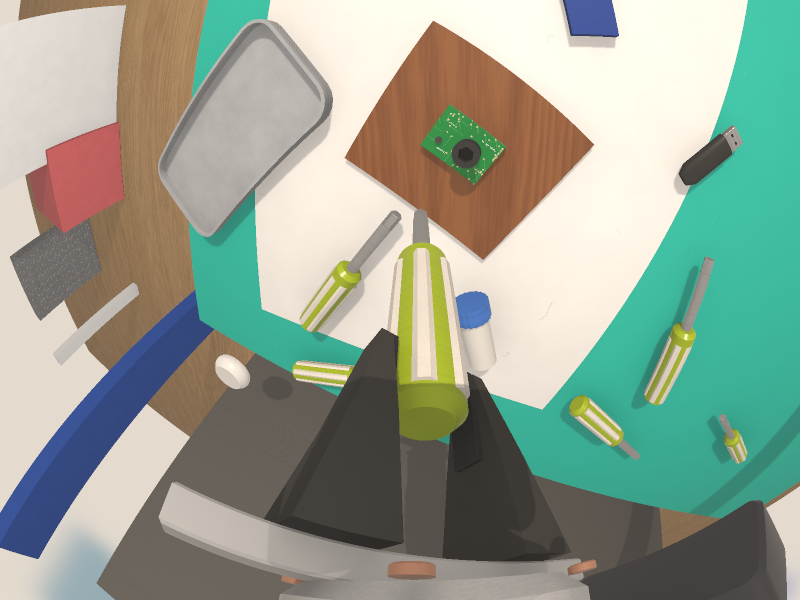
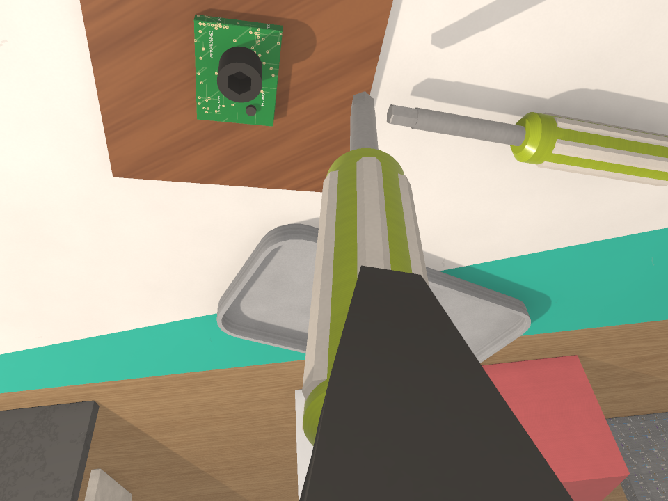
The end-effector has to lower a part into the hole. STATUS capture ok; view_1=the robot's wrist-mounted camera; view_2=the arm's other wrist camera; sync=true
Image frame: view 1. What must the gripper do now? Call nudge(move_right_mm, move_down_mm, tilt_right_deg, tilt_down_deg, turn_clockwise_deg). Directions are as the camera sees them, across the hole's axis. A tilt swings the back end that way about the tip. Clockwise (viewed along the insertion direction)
nudge(22.2, -35.1, -14, 1, 0)
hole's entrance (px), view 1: (465, 154)
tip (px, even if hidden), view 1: (420, 214)
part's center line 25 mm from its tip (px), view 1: (421, 232)
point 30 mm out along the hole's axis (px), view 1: (458, 165)
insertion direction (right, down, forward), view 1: [0.28, -0.57, 0.77]
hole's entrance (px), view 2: (239, 83)
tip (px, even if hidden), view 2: (362, 102)
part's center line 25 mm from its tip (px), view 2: (363, 131)
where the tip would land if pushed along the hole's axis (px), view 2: (360, 94)
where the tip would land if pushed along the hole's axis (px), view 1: (422, 211)
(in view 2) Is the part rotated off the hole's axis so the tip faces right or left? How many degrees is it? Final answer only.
6° right
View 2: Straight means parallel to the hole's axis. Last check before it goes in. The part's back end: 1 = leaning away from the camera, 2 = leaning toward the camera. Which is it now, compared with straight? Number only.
2
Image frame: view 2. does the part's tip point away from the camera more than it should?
yes
